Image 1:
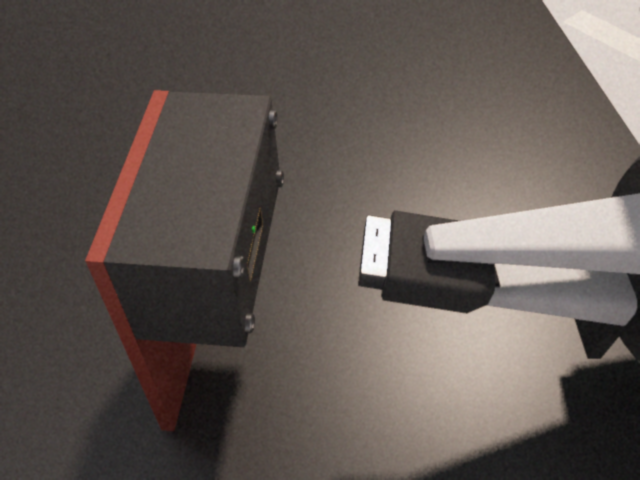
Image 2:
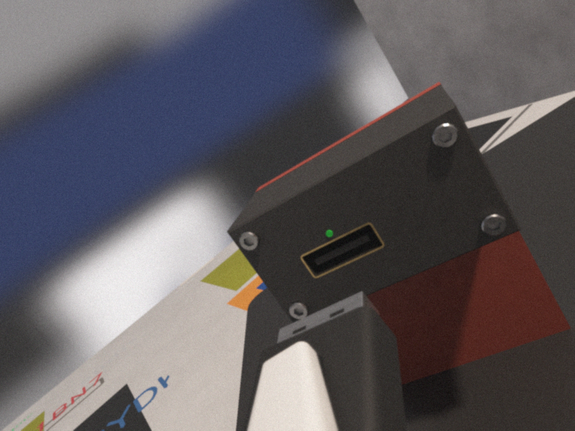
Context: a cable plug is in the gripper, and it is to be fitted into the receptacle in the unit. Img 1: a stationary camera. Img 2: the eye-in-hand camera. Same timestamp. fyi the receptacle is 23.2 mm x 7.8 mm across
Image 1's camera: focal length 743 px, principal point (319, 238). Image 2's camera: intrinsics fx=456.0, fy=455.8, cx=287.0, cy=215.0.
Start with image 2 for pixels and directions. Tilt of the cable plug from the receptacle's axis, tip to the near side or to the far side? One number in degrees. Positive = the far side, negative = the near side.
-6
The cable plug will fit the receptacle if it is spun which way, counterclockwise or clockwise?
clockwise
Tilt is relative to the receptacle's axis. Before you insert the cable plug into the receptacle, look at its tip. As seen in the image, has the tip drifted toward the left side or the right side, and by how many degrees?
The left side, 5 degrees
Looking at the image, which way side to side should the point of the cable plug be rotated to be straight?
Right
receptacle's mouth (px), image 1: (255, 243)
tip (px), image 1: (362, 250)
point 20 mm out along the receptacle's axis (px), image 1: (318, 247)
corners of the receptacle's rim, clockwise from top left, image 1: (260, 208), (262, 224), (250, 280), (247, 264)
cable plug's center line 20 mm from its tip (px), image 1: (426, 260)
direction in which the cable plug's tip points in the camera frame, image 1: [-0.99, -0.16, 0.00]
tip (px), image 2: (327, 320)
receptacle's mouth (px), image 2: (341, 251)
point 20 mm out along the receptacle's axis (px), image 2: (334, 288)
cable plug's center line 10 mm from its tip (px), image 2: (325, 354)
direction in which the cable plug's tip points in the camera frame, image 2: [0.12, -0.51, 0.85]
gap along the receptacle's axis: 0.034 m
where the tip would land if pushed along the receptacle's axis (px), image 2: (341, 251)
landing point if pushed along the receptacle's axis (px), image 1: (255, 243)
